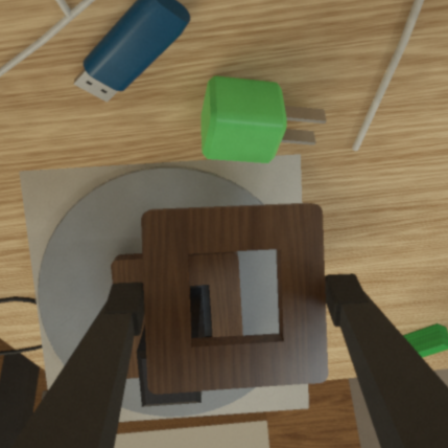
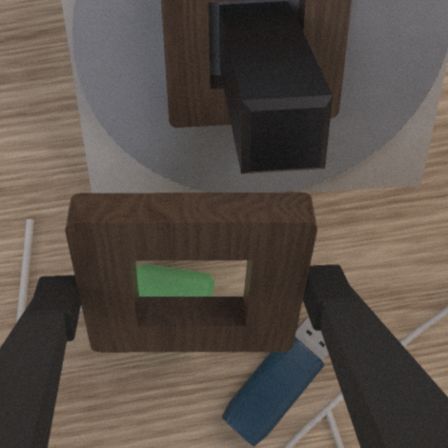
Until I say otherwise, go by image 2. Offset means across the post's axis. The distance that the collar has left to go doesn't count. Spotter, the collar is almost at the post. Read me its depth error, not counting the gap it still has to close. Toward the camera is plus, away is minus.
-30.1 mm
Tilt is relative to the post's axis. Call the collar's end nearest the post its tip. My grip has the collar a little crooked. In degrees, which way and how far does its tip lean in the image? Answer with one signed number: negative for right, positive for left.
-5°
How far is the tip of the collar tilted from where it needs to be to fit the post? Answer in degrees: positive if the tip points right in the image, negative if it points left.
+5°
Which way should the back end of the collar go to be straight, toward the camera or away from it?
Toward the camera, by 9°.
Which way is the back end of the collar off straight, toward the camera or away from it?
Away from the camera, by 9°.
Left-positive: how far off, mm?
29.5 mm
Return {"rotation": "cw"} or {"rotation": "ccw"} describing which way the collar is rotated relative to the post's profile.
{"rotation": "cw"}
